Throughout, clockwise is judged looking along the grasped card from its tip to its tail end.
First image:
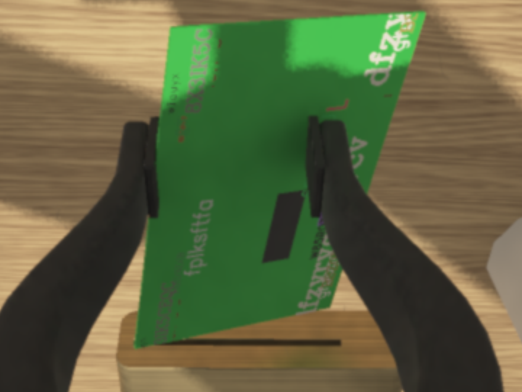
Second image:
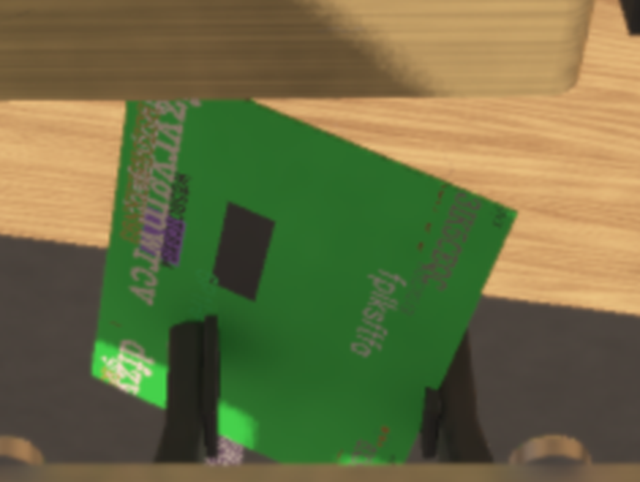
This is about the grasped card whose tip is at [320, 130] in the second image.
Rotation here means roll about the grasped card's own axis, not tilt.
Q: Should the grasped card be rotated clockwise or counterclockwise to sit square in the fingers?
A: counterclockwise
